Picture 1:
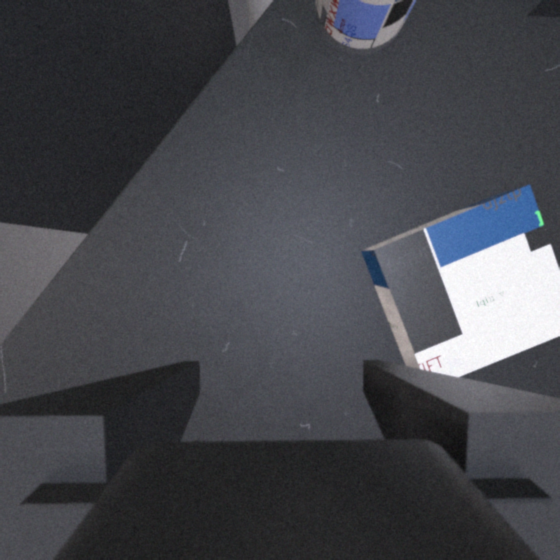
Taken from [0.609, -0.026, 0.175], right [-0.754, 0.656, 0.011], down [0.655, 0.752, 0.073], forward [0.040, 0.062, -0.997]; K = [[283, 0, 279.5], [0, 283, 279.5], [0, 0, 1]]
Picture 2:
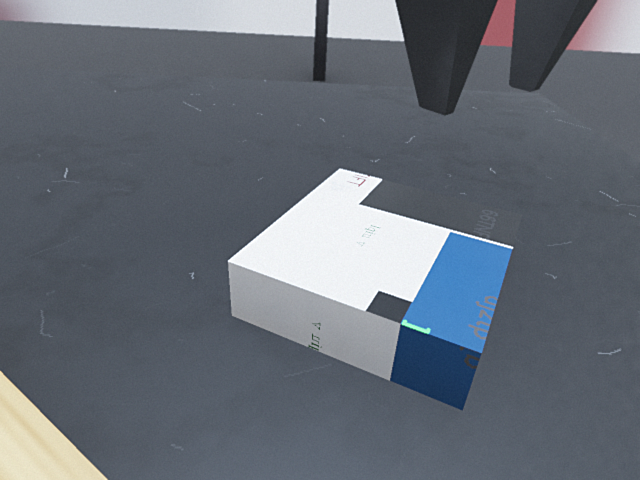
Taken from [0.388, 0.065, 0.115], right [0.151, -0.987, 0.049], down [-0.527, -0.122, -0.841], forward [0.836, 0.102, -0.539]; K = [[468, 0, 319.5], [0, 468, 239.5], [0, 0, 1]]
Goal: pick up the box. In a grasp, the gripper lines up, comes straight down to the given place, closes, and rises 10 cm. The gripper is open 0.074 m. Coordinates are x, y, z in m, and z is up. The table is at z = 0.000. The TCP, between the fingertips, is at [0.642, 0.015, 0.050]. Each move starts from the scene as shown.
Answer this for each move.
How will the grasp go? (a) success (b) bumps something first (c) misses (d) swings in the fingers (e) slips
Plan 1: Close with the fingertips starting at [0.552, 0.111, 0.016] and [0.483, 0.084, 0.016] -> e
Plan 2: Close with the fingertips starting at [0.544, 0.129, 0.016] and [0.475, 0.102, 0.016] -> e
